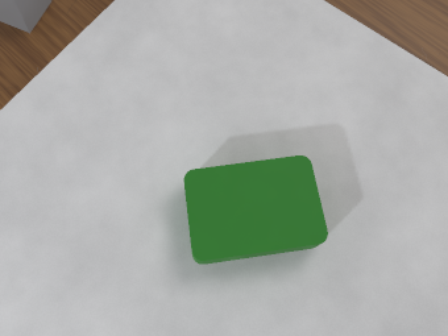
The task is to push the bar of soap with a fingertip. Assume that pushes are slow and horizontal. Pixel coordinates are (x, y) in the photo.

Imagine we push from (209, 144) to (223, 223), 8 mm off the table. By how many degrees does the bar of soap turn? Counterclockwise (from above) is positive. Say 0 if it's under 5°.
36
